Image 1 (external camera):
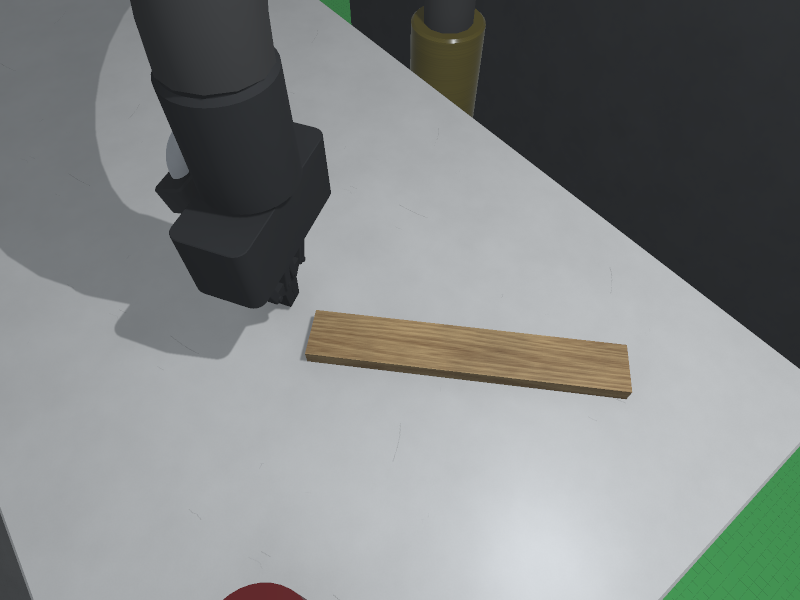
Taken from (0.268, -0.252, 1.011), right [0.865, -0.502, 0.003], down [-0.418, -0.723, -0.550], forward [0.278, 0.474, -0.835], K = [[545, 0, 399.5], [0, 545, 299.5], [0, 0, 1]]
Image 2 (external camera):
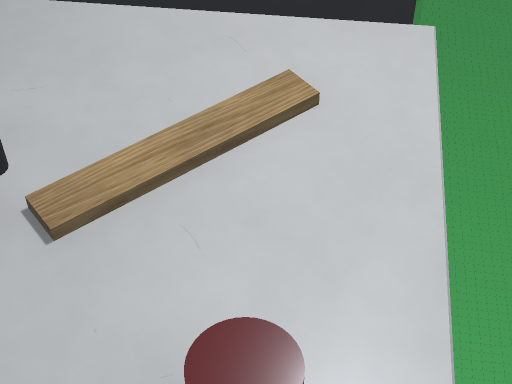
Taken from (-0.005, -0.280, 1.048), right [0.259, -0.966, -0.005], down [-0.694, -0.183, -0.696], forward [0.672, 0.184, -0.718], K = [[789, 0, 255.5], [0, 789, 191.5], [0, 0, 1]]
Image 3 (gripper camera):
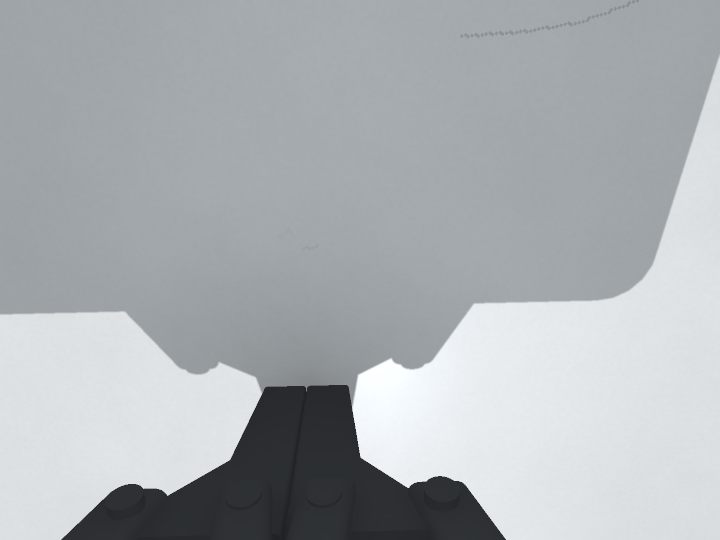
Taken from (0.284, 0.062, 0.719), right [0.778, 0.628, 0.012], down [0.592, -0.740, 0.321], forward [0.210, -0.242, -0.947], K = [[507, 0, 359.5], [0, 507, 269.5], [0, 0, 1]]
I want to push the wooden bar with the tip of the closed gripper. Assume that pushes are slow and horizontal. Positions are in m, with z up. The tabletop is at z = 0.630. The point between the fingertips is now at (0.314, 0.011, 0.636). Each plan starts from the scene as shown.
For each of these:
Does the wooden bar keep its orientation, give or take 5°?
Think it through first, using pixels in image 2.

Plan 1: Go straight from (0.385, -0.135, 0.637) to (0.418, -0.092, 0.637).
Center of mass: (182, 147)
Path: (206, 177) to (166, 138)
Looking along the push, its line passes 0.005 m left of the center of mass.
Pushing on the left turns it clockwise.
Answer: No.

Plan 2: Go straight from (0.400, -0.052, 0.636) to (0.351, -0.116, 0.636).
Center of mass: (182, 147)
Path: (110, 145) to (167, 206)
Looking along the push, its line passes 0.043 m right of the center of mass.
Pushing on the right turns it counterclockwise.
Answer: No.

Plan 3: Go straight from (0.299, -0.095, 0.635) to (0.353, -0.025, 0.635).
Center of mass: (182, 147)
Path: (112, 255) to (51, 183)
Looking along the push, its line passes 0.097 m left of the center of mass.
Pushing on the left turns it clockwise.
Answer: No.

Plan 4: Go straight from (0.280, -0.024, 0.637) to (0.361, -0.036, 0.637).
Center of mass: (182, 147)
Path: (2, 254) to (70, 175)
Looking along the push, its line passes 0.062 m left of the center of mass.
Pushing on the left turns it clockwise.
Answer: No.

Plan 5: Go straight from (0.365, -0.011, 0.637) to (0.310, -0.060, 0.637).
Center of mass: (182, 147)
Path: (40, 166) to (70, 231)
Looking along the push, its line passes 0.104 m right of the center of mass.
Pushing on the right turns it counterclockwise.
Answer: No.

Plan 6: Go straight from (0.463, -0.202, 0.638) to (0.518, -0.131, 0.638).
Center of mass: (182, 147)
Path: (317, 124) to (248, 69)
Looking along the push, its line passes 0.098 m right of the center of mass.
Pushing on the right turns it counterclockwise.
Answer: No.

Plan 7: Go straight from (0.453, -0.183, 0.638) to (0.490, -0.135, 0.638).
Center of mass: (182, 147)
Path: (291, 128) to (244, 90)
Looking along the push, its line passes 0.078 m right of the center of mass.
Pushing on the right turns it counterclockwise.
Answer: No.
